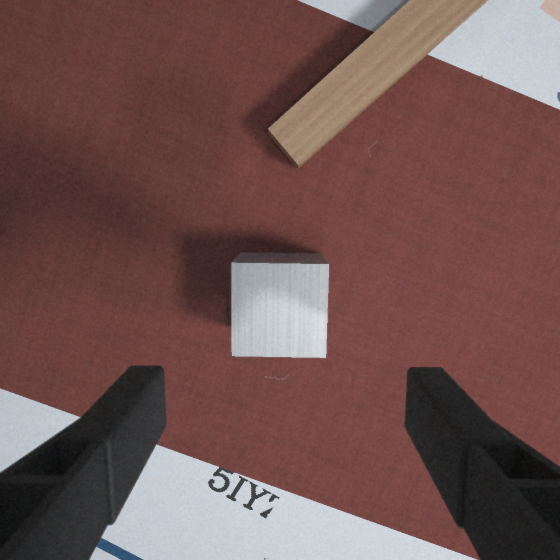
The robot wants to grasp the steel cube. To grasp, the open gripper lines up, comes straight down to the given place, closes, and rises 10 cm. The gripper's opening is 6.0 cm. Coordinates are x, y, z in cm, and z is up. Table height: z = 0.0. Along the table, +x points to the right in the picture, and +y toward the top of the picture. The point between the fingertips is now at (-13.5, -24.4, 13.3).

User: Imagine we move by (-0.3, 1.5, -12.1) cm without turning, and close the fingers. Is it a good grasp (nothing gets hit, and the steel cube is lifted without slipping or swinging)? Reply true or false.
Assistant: true

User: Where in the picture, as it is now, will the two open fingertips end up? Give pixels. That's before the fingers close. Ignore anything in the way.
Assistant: (220, 269) and (338, 270)

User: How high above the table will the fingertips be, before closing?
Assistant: 1.3 cm

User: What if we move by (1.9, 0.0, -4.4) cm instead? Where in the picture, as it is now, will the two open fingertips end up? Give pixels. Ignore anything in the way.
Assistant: (252, 343) and (425, 344)

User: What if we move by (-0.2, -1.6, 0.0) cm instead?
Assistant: (159, 455) and (393, 457)

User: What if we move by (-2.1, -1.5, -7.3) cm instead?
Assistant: (163, 357) and (307, 357)

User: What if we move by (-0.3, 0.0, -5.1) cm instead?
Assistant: (195, 337) and (360, 338)
